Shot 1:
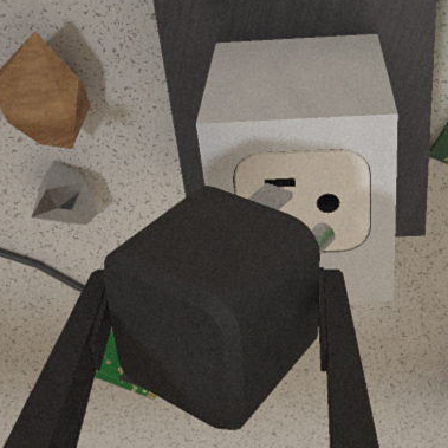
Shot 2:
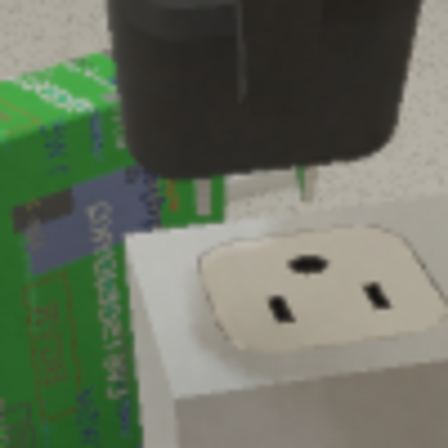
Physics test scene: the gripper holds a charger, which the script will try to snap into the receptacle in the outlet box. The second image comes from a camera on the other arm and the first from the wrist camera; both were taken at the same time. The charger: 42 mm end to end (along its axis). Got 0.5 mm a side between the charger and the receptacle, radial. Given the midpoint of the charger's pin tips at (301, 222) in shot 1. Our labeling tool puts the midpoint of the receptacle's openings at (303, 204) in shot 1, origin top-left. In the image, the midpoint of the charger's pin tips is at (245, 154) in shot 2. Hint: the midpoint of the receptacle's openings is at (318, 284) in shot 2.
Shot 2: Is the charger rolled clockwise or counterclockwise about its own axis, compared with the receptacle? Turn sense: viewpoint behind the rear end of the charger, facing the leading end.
clockwise
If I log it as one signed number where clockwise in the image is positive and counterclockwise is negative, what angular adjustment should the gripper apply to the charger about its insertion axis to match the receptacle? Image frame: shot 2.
-3°
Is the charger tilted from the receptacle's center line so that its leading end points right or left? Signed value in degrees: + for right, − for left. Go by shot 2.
-4
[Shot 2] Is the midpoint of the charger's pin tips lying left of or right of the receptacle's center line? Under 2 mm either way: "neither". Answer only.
left
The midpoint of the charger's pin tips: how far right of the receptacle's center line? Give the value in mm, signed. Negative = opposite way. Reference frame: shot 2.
-8.8
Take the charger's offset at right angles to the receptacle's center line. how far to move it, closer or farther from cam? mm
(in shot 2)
farther, 1.9 mm
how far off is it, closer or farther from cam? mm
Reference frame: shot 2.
closer, 1.9 mm
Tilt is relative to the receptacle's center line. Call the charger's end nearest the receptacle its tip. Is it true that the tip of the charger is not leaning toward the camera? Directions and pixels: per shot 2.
Yes
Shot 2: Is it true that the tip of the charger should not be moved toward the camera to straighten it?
No
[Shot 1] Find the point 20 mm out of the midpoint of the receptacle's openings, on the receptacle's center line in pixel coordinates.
(303, 258)
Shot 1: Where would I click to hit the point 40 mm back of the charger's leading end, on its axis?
(175, 340)
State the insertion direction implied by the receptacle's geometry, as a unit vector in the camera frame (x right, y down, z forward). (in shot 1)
[0.02, -0.53, 0.85]
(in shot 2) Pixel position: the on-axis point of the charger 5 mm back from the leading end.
(246, 129)
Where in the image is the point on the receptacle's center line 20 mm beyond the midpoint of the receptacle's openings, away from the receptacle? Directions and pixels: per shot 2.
(316, 141)
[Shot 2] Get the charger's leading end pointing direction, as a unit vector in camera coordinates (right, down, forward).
[-0.02, 0.41, 0.91]
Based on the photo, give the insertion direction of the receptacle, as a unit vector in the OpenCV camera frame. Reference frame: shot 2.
[0.05, 0.83, 0.56]
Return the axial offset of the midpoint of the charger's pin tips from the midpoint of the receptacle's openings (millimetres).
19.4 mm
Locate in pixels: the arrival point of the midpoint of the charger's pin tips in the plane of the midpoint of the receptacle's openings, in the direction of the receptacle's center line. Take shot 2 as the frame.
(251, 293)
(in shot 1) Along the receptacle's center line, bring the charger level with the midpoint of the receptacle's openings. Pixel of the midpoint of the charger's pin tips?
(301, 172)
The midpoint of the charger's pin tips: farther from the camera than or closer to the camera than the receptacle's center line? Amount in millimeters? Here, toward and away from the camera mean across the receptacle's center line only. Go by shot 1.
closer, 9.0 mm
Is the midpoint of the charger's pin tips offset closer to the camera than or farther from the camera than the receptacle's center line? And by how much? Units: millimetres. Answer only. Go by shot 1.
closer, 9.0 mm
